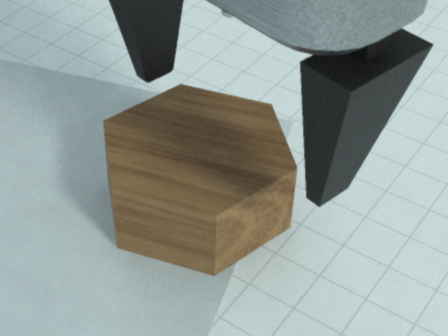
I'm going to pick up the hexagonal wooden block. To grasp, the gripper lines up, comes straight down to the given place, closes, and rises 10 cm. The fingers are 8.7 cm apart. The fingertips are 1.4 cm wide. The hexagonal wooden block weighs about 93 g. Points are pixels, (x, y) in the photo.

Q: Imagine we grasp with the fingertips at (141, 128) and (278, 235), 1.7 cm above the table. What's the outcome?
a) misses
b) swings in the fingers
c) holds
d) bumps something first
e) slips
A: c
